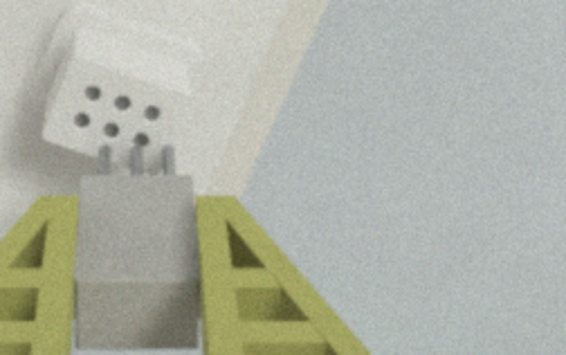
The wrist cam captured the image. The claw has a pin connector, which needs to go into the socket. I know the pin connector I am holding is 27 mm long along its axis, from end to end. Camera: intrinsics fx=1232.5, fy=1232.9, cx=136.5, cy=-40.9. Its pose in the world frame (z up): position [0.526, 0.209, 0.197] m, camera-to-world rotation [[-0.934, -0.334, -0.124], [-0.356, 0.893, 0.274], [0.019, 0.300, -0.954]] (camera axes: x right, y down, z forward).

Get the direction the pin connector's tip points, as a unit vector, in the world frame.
[0.01, -0.08, -1.00]
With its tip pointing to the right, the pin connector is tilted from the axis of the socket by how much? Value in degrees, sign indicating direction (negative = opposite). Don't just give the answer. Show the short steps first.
Tip at [137, 163]
20 mm back along its center line: [137, 272]
If it were straight, that would be at [140, 258]
The difference has a component of 4.3 px to the left
At about 10.36 px/mm, that's 4.3 / 10.36 = 0.4 mm
Its tail end leans asin(0.4 / 20) = 1° that way, so its tip points to the right
=> 1
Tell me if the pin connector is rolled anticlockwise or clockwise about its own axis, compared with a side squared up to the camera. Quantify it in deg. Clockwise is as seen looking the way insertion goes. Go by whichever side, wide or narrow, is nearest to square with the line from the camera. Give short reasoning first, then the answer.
Across its tip, its midline runs from [101, 163] to [172, 163]
Square to the camera, that would run from [101, 163] to [172, 163]
So it's rolled about 0°
=> 0°
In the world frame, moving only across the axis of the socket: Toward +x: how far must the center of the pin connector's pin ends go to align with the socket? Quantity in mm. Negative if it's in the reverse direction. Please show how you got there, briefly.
Move to the right ≈ -2.1 mm, along [-0.93, -0.38, 0.00]
Move away from the viewer ≈ -5.5 mm, along [-0.38, 0.93, 0.00]
x: -2.1 × -0.93 + -5.5 × -0.38 = 4.0 mm
=> 4.0
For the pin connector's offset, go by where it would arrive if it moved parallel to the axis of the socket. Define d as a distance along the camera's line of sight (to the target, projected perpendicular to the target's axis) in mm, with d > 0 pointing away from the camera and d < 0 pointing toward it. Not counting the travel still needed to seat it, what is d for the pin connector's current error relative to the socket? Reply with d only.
5.5
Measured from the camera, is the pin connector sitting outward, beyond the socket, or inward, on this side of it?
Outward
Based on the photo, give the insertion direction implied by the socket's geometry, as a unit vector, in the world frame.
[0.00, 0.00, -1.00]
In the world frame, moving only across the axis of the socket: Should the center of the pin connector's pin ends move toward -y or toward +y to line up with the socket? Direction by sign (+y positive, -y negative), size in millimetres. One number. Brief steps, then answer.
Move to the right ≈ -2.1 mm, along [-0.93, -0.38, 0.00]
Move away from the viewer ≈ -5.5 mm, along [-0.38, 0.93, 0.00]
y: -2.1 × -0.38 + -5.5 × 0.93 = -4.3 mm
=> -4.3
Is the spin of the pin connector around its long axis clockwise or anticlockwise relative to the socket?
Anticlockwise
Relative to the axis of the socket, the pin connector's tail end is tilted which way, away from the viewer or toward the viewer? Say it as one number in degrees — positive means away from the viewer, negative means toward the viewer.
4
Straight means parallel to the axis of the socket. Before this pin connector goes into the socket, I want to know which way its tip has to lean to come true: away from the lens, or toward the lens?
Away from the lens
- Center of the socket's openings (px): [116, 118]
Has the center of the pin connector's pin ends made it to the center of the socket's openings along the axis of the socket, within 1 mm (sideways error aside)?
Yes
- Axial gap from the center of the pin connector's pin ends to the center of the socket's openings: 0.4 mm
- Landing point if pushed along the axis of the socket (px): [136, 162]
